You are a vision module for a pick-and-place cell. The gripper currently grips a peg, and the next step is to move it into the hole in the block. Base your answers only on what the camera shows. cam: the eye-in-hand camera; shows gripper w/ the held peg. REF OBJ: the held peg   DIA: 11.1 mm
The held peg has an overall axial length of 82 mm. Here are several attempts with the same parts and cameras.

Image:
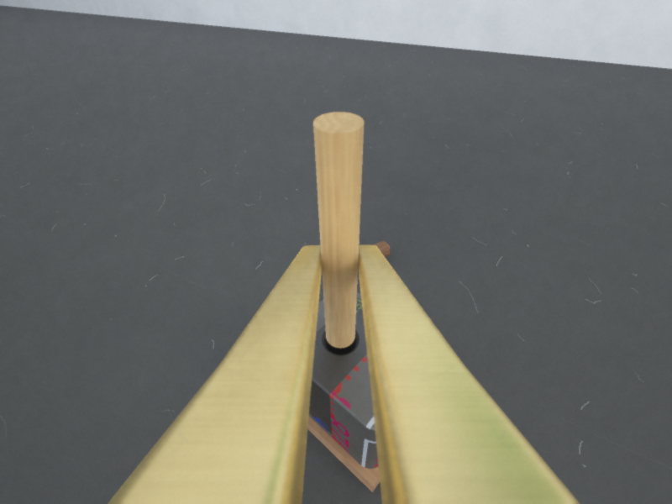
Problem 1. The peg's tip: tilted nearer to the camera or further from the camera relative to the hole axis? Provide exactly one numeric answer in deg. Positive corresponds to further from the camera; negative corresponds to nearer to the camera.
0

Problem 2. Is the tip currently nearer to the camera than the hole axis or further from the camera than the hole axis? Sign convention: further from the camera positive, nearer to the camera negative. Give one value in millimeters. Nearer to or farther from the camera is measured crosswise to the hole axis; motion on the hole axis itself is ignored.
0

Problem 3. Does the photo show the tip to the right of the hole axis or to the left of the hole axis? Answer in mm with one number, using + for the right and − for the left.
0
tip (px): (340, 335)

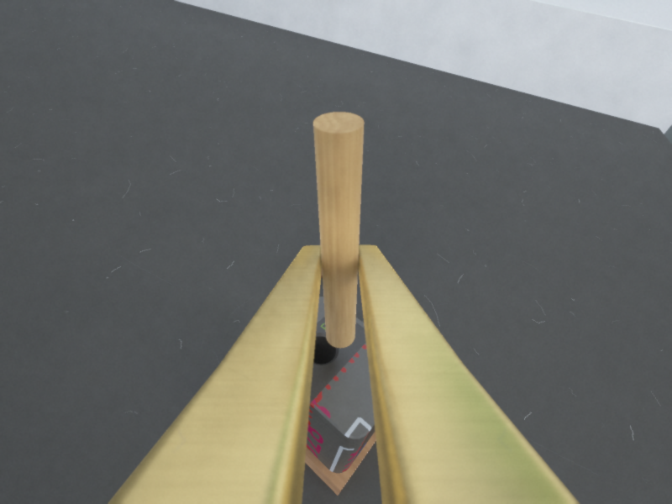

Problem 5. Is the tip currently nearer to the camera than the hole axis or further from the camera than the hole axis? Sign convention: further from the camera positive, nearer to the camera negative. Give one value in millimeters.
1

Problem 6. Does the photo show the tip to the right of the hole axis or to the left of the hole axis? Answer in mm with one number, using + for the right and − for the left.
6
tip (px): (340, 335)

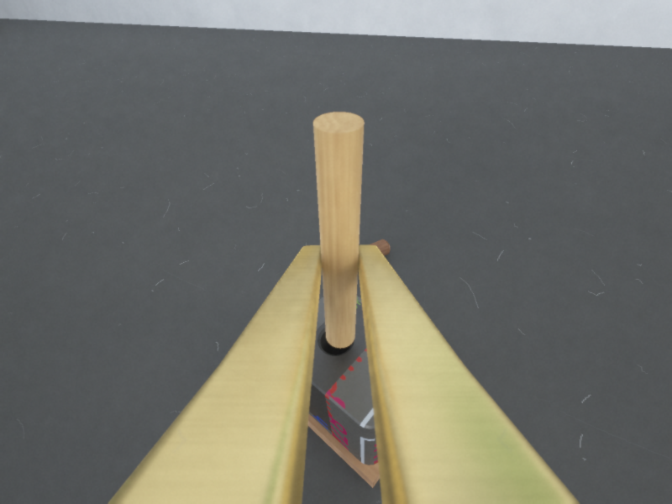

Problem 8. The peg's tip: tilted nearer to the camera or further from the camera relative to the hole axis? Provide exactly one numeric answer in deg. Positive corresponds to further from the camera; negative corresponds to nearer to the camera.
0

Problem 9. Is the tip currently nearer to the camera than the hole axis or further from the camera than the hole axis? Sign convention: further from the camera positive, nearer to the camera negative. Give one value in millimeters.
-2

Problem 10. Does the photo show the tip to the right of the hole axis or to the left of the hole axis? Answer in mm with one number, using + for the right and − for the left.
2
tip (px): (340, 335)

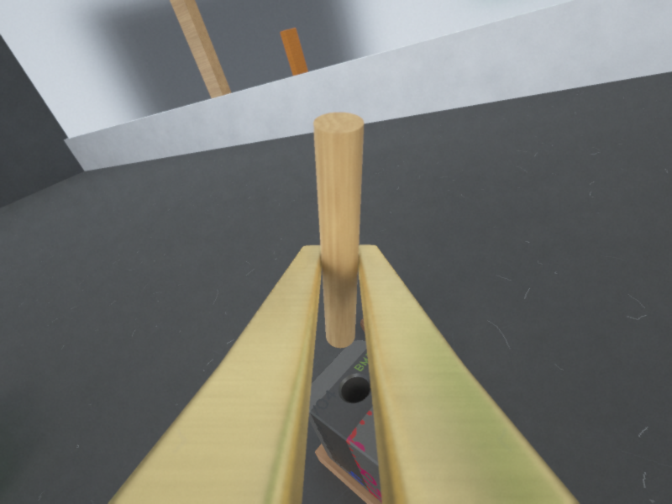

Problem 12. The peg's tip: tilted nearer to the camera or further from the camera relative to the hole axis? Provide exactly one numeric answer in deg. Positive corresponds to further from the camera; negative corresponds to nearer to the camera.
15

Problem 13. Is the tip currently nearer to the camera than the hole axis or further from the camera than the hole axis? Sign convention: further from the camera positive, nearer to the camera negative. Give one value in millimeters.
1

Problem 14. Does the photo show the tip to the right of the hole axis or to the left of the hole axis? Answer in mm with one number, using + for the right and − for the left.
2
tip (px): (340, 335)

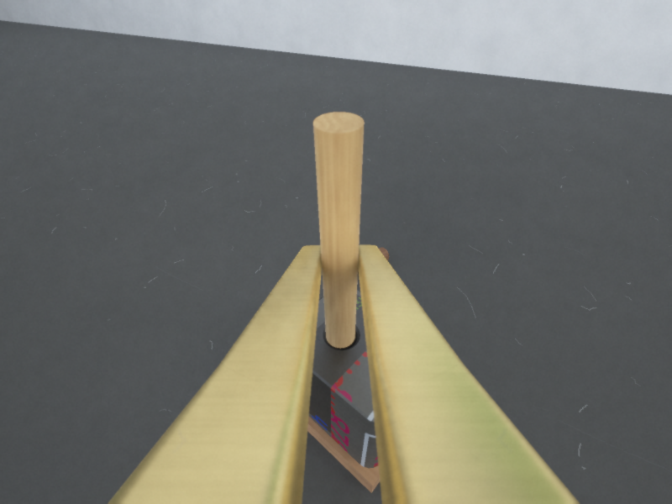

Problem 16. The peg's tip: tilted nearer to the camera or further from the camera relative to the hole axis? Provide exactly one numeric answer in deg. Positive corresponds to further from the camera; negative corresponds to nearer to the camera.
3

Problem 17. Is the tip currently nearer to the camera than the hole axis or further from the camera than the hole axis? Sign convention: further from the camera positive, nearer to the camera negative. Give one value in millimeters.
-2

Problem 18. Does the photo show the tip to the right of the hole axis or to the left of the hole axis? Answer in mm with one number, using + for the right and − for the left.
0
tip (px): (340, 335)

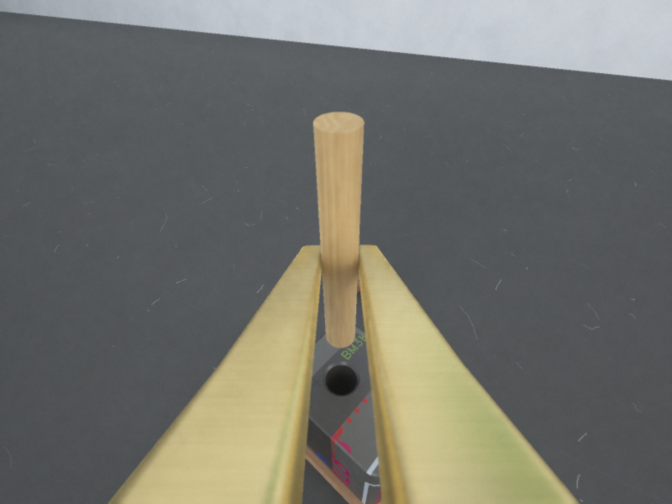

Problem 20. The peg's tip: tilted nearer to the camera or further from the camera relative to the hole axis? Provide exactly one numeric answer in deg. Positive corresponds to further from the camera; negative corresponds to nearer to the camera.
0

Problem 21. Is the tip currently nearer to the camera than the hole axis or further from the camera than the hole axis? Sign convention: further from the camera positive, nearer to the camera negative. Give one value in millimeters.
9

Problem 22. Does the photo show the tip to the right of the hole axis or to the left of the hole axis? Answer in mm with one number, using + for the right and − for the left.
0
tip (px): (340, 335)

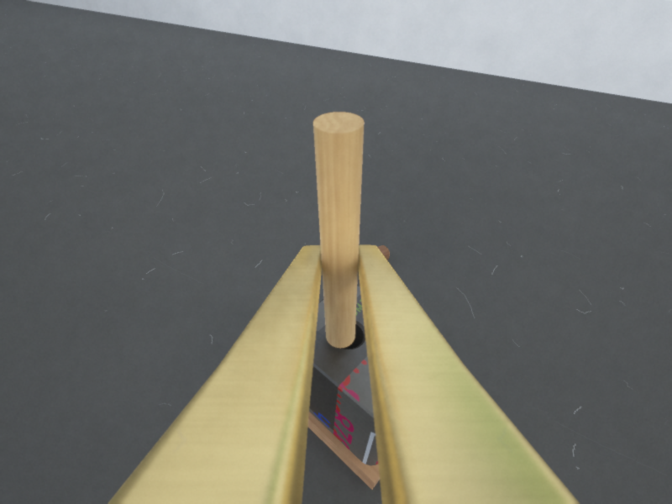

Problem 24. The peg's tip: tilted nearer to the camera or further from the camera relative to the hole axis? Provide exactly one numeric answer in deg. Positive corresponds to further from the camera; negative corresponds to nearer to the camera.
2

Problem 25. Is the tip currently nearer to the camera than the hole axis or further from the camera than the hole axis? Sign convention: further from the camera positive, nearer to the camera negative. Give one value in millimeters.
-3

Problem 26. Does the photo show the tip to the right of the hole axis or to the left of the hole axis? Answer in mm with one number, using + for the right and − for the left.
-3
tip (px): (340, 335)

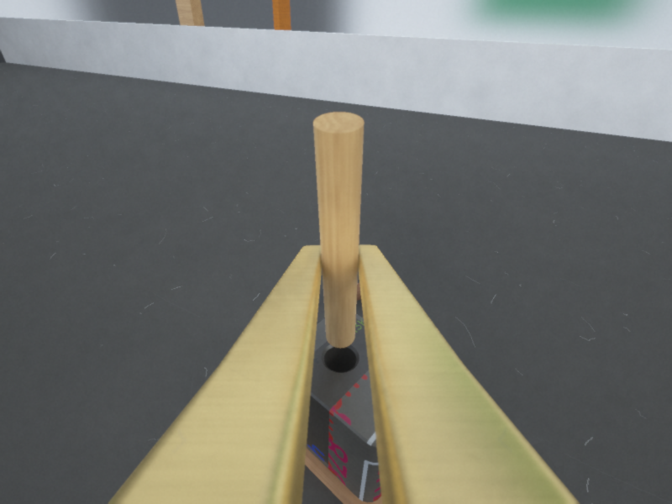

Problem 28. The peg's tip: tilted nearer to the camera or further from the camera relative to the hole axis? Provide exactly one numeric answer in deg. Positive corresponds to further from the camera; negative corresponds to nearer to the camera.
9

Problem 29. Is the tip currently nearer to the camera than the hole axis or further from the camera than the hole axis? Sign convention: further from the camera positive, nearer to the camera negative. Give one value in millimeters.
4

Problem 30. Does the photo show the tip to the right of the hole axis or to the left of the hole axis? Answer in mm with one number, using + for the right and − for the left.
0
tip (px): (340, 335)
